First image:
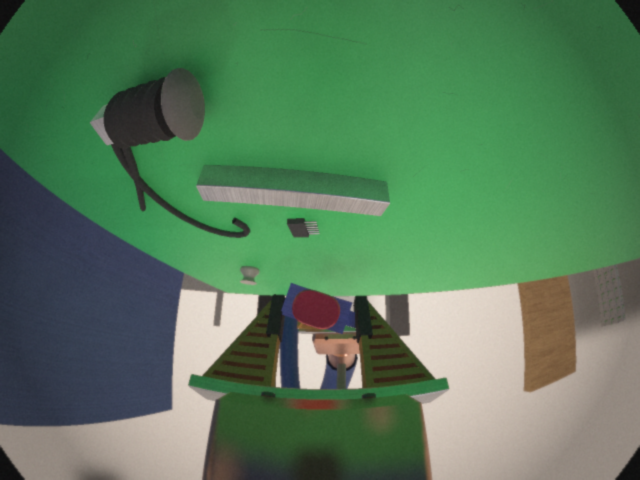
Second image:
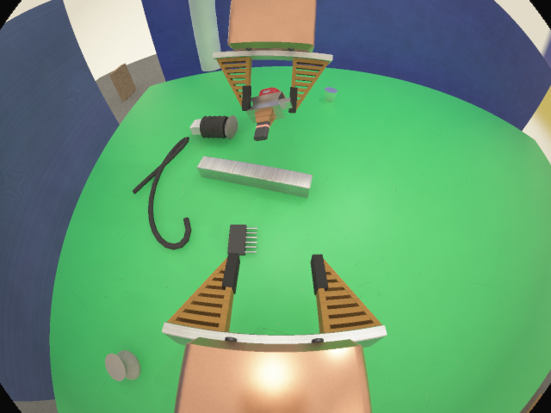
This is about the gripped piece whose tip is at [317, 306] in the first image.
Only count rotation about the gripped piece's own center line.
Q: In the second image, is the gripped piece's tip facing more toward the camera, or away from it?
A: Toward

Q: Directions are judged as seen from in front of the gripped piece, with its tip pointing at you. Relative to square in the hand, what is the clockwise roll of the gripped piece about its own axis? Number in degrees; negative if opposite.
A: -17

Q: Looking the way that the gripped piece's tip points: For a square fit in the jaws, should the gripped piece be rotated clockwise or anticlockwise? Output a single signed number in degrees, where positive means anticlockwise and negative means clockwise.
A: +17
